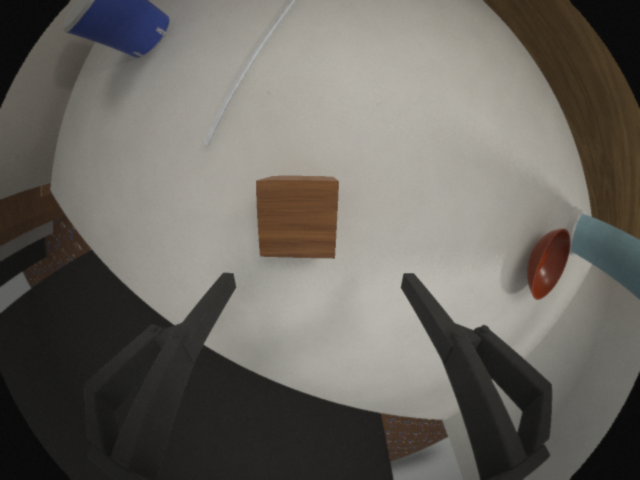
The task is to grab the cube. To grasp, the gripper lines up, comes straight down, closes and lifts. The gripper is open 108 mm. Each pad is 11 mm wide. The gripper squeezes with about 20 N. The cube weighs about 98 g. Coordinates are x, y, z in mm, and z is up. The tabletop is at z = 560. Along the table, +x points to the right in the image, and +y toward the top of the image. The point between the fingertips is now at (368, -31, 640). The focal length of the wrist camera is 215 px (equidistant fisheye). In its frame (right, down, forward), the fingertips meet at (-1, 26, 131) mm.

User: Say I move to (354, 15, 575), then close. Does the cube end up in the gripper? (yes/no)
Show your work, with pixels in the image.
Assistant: Open fingertips: (241, 194) and (366, 193)
Their height above the table: 15 mm
Way in: clear.
The fingers overlap it by 40 mm from their tips.
Width at the pads: 54 mm
Once gripped, the pads press on it head-on.
Weight: about 98 g
Center of mass: (299, 211), 14 mm horizontally from the middle of where it's gripped
The pads can hold that.
Answer: yes

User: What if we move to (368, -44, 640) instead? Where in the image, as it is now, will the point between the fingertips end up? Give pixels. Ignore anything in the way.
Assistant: (318, 299)

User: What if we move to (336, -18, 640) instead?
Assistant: (266, 263)

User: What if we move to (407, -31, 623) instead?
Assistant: (374, 269)
